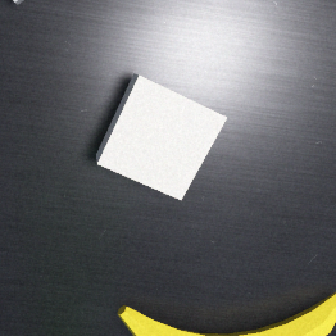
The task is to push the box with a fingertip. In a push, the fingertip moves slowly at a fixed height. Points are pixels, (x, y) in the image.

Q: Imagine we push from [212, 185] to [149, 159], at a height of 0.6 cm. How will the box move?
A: It slides, and turns clockwise by about 25° (seen from above).
